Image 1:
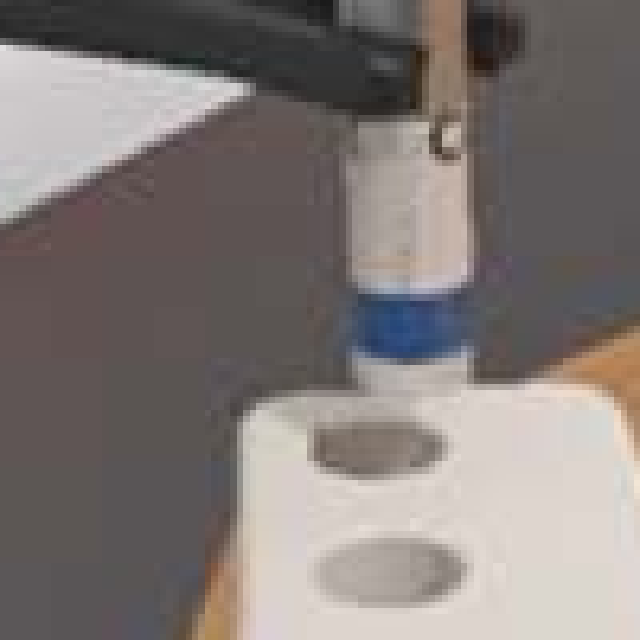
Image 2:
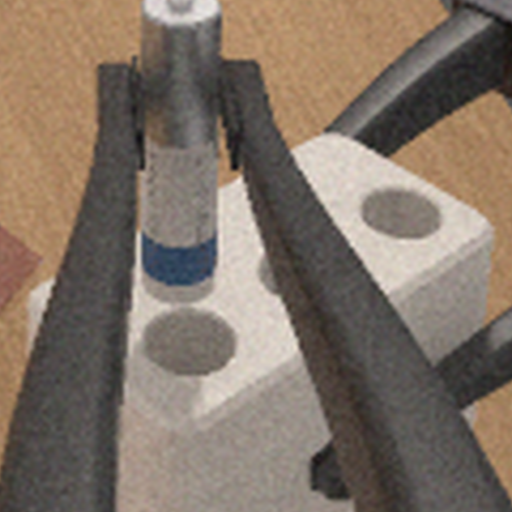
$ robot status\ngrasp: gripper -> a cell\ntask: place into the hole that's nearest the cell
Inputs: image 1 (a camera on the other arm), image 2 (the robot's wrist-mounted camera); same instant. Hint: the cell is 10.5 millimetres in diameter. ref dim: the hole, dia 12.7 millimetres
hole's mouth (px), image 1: (375, 445)
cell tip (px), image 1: (413, 377)
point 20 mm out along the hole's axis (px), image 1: (370, 242)
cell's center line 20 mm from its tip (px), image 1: (407, 166)
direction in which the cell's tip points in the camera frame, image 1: [0.05, 0.92, 0.38]
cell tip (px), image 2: (178, 281)
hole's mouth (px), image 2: (189, 340)
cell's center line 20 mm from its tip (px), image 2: (179, 161)
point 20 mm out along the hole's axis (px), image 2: (190, 220)
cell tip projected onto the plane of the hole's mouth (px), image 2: (178, 323)
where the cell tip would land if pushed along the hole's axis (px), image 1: (414, 449)
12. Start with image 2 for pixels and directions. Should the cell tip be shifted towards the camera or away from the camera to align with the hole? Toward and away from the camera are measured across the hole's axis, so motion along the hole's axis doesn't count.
towards
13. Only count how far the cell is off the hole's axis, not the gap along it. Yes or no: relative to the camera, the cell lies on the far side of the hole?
Yes
